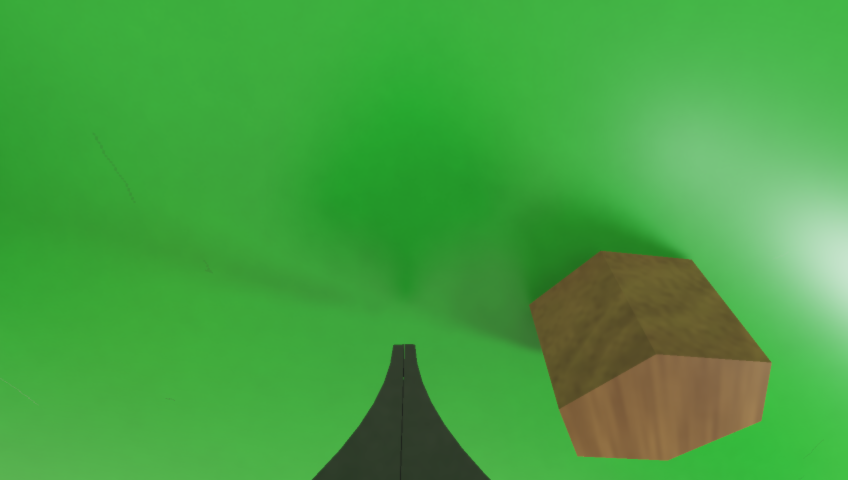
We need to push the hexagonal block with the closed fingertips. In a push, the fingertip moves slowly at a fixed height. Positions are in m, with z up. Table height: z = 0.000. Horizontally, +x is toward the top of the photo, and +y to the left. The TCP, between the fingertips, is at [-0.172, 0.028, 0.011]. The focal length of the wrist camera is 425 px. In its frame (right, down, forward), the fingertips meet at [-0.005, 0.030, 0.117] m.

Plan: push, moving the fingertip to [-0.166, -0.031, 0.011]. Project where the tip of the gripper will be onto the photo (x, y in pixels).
[620, 332]

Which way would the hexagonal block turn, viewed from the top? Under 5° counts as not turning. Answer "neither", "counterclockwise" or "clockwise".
clockwise

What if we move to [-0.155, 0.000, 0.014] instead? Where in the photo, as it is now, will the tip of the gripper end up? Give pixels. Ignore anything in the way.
[515, 317]
